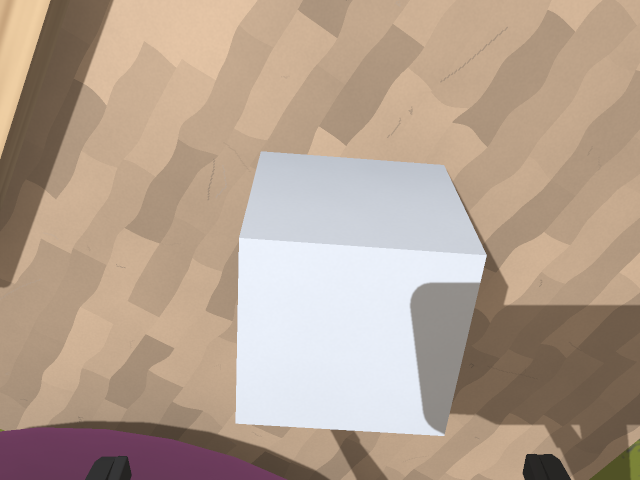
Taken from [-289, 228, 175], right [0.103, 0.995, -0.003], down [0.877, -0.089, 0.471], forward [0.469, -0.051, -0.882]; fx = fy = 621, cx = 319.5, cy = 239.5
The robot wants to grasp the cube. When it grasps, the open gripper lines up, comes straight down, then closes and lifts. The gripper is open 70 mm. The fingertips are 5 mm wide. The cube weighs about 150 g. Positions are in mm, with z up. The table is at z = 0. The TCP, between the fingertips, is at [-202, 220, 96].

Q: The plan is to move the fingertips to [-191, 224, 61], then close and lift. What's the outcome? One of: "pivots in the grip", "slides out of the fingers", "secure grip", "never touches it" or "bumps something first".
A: never touches it

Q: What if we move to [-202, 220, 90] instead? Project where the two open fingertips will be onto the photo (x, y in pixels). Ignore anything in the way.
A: [139, 437] and [513, 435]

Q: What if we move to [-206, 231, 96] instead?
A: [184, 445] and [585, 443]
